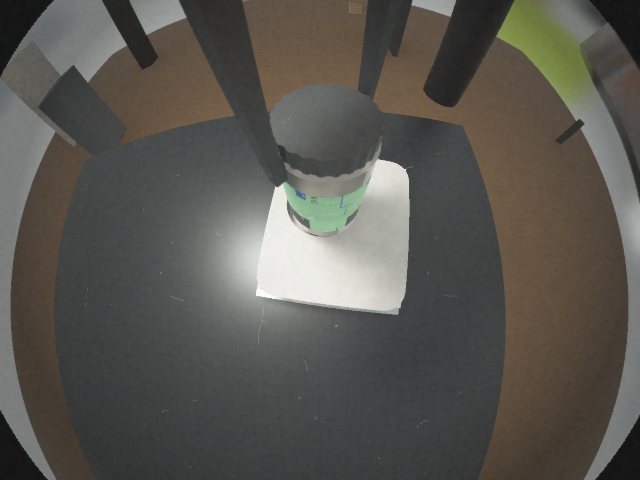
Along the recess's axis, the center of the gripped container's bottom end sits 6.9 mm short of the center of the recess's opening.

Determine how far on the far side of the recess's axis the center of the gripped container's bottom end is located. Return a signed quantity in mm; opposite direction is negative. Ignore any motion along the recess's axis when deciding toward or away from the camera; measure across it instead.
-5.1
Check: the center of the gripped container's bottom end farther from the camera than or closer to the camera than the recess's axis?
Closer
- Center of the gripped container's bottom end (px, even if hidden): (324, 204)
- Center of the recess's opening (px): (322, 202)
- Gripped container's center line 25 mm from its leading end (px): (325, 190)
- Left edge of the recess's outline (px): (286, 201)
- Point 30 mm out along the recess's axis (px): (322, 185)
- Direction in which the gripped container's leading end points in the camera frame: [0.00, 0.25, 0.97]
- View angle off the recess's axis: 25°
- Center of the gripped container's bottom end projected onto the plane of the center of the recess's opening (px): (324, 208)
